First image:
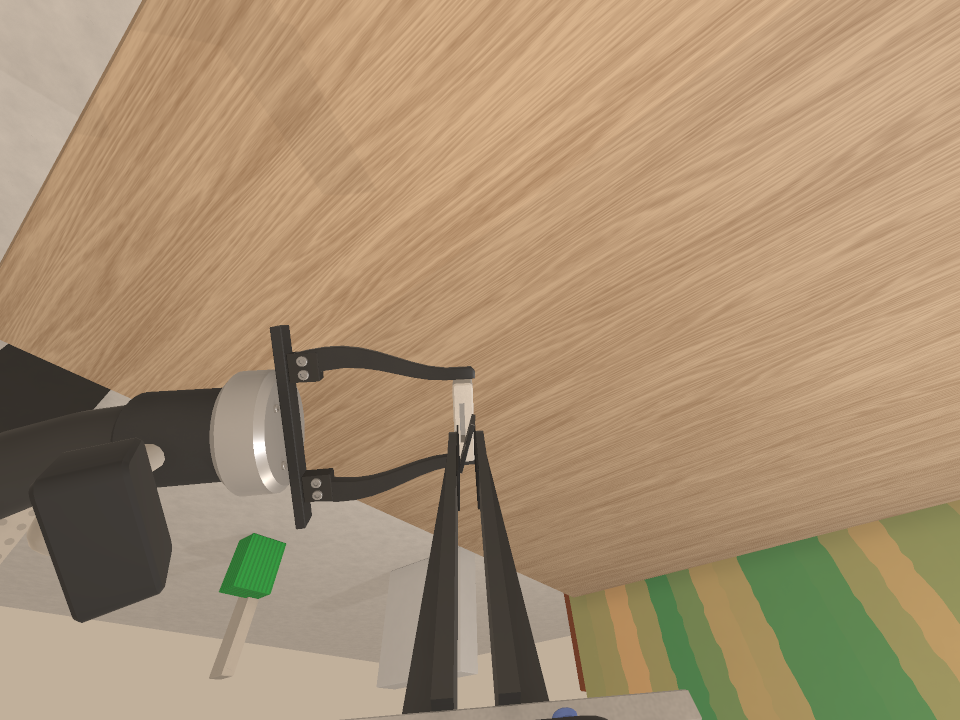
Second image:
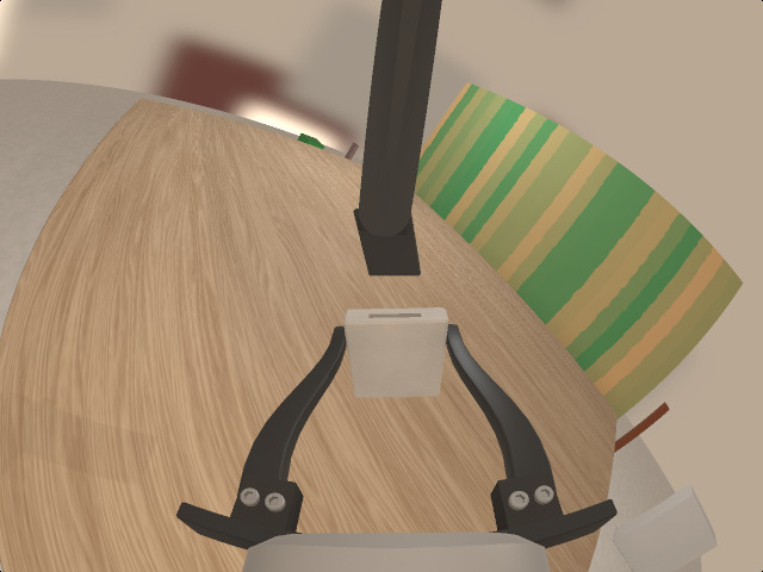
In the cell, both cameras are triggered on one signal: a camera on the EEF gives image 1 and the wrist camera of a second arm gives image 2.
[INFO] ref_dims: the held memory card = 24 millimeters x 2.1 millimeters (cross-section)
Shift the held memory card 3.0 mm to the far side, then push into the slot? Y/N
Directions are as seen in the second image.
No. That move goes the wrong way. Tilt the held memory card's tail end 9 degrees right and 2 degrees to the far side, pivoting on its leading end. Twist it 17 degrees counterclockwise, as seen from its tail end. Shift the held memory card 3.0 mm to the near side. Then guide it straight in.

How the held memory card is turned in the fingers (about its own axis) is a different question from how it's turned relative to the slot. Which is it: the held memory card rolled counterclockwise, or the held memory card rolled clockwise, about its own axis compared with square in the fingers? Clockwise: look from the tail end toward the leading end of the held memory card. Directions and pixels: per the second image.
clockwise
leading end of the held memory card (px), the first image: (468, 435)
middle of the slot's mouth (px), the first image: (462, 423)
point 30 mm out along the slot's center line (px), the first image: (462, 441)
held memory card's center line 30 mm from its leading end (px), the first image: (466, 448)
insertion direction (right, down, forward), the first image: [-0.06, -0.18, 0.98]
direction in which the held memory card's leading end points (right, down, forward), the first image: [-0.02, -0.03, 1.00]
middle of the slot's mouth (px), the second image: (395, 315)
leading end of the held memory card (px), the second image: (394, 274)
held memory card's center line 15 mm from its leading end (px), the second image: (388, 244)
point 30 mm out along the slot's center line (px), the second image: (393, 258)
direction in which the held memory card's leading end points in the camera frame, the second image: [0.19, 0.83, 0.52]
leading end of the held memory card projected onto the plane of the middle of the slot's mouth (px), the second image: (395, 311)
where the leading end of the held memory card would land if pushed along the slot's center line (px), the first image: (467, 423)

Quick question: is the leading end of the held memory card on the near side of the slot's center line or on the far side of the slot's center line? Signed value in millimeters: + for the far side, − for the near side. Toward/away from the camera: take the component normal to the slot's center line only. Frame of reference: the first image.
+0.1

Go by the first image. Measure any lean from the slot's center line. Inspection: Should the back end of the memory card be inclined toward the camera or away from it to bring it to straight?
The back end should be inclined 9° away from the camera.
